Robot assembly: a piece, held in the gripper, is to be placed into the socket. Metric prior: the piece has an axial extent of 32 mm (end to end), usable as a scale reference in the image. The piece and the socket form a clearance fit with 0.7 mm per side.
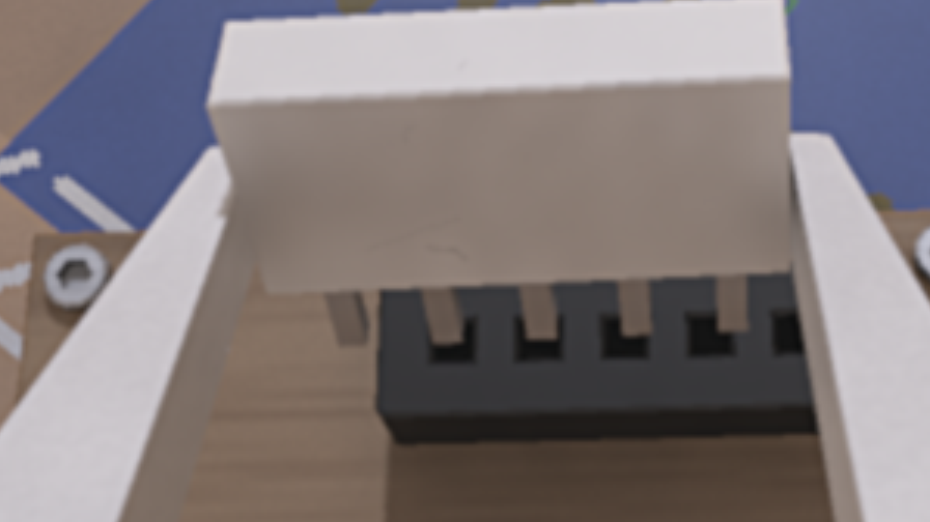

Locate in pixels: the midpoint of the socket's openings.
[624, 336]
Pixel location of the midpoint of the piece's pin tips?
[542, 327]
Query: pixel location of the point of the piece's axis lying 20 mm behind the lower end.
[517, 161]
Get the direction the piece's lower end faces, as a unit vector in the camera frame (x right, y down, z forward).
[0.06, 0.68, 0.73]
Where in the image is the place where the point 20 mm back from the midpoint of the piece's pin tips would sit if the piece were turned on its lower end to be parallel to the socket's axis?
[524, 245]
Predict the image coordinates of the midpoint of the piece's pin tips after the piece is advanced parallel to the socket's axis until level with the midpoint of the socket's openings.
[554, 377]
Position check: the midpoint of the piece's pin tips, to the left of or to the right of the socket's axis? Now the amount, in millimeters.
7.1 mm left
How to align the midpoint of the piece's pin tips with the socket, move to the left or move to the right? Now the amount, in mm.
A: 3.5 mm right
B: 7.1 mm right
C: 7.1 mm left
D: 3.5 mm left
B
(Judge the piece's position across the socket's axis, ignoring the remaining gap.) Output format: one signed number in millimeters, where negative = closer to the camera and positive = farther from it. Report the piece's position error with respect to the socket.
-2.9
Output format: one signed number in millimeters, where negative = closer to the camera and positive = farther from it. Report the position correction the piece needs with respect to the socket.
2.9
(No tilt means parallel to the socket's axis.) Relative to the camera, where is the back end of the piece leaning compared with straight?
Away from the camera
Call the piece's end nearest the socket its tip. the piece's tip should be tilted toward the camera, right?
no
